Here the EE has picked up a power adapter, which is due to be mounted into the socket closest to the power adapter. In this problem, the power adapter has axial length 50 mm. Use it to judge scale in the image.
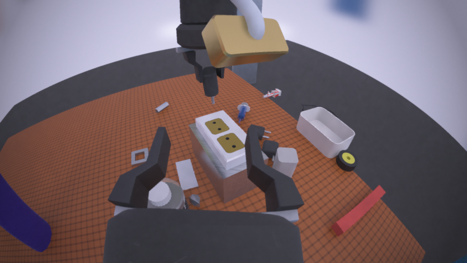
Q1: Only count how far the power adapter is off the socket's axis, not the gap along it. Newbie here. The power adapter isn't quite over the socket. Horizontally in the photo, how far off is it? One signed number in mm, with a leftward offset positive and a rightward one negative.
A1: +4 mm
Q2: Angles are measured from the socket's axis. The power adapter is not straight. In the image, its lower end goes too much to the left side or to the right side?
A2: right
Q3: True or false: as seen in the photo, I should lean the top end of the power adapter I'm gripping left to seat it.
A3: False
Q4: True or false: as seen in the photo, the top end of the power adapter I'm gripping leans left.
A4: True
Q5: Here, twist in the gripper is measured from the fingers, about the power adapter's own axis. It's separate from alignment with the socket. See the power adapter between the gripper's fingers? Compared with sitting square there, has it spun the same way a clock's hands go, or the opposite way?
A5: It has spun the same way as a clock's hands, by 25.9°.
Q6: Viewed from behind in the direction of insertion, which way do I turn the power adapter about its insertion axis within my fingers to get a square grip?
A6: Anticlockwise
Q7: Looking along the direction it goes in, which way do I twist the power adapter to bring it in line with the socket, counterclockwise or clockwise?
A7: Twist it 25.9° counterclockwise.
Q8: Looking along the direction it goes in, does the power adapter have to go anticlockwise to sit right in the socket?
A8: Yes
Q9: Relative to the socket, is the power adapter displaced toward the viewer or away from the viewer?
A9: Away from the viewer
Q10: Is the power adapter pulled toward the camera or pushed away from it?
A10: pushed
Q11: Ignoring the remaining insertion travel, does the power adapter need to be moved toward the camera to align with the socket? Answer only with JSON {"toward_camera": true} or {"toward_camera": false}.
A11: {"toward_camera": true}
